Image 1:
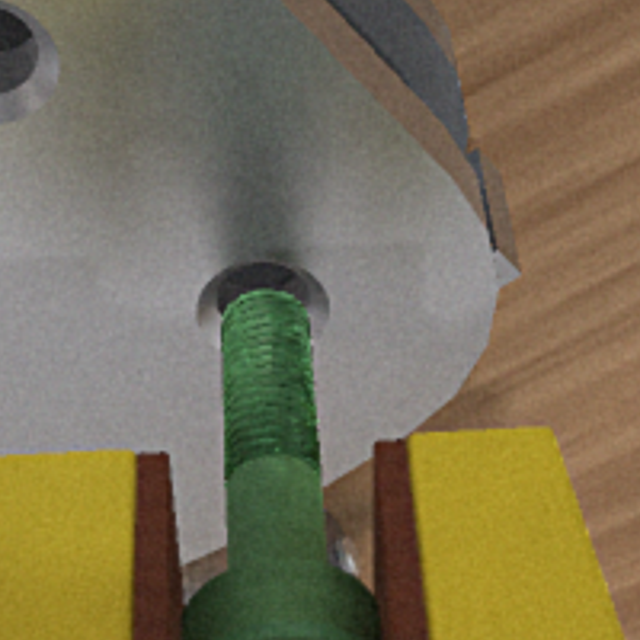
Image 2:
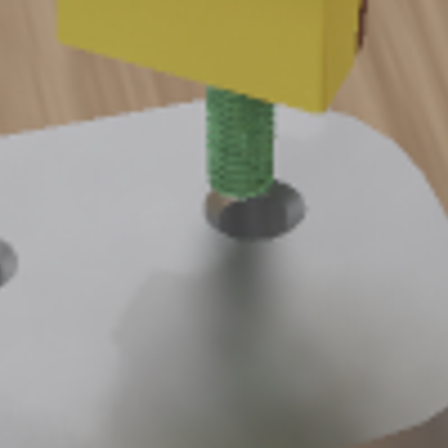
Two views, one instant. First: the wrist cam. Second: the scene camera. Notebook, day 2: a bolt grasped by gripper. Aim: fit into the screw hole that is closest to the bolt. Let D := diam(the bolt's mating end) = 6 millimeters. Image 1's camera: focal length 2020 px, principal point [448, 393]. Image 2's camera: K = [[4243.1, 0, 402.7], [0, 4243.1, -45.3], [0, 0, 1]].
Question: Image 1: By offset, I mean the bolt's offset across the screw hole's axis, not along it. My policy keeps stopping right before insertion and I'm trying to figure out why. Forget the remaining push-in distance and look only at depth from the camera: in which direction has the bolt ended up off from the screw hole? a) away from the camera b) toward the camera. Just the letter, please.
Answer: b
